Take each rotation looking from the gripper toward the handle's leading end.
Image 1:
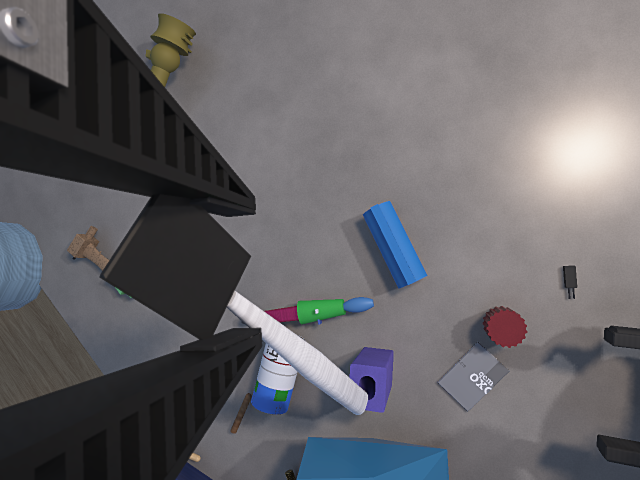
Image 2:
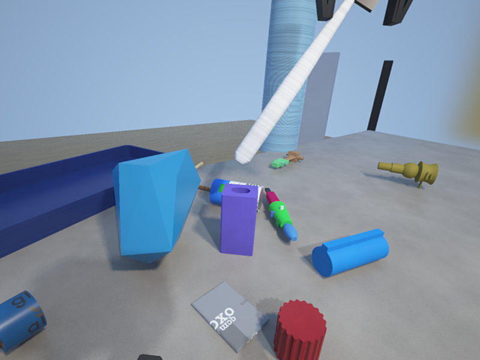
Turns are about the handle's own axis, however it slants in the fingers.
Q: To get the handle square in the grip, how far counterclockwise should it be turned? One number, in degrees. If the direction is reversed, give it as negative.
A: +10

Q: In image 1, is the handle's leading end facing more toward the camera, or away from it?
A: away
